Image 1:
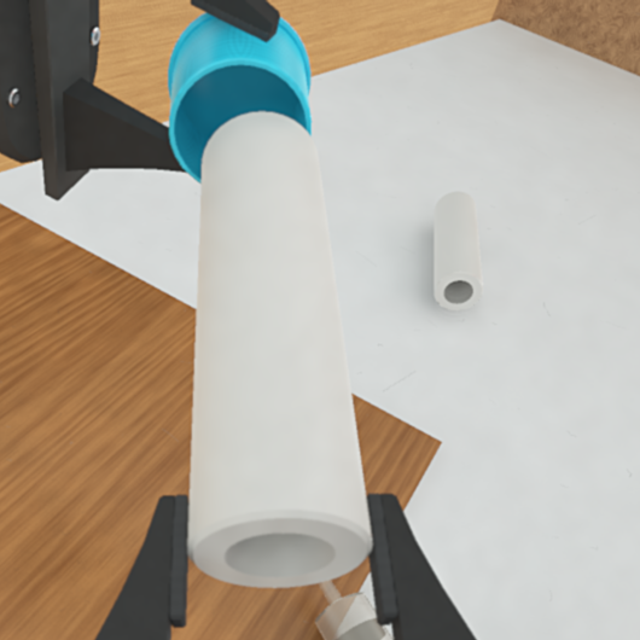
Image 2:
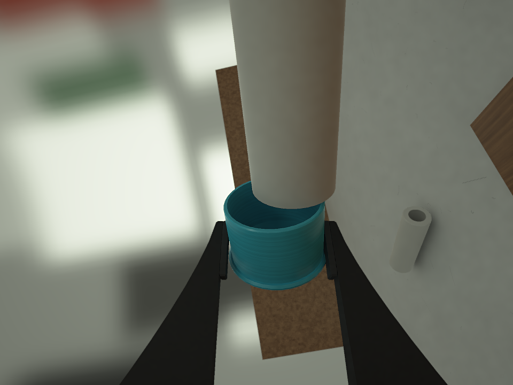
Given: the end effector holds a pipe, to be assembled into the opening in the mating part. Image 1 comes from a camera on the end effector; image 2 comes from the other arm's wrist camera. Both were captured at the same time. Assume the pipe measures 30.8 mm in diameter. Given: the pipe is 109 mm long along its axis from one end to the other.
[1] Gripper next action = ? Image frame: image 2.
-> Move the pipe 8 mm to the left and 7 mm toward the viewer. Then push it straight in.
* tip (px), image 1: x=260, y=169
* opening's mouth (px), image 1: x=240, y=133
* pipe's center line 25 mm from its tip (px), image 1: x=263, y=230
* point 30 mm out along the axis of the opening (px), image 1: x=242, y=208
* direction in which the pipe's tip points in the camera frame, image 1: [-0.01, -0.83, 0.56]
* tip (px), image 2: x=293, y=185
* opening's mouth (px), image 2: x=273, y=199
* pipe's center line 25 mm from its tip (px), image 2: x=290, y=119
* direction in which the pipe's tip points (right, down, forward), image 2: [0.10, 0.85, 0.51]
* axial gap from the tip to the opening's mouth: 1 mm
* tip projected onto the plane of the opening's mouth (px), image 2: x=293, y=187
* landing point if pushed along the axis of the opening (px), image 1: x=260, y=166
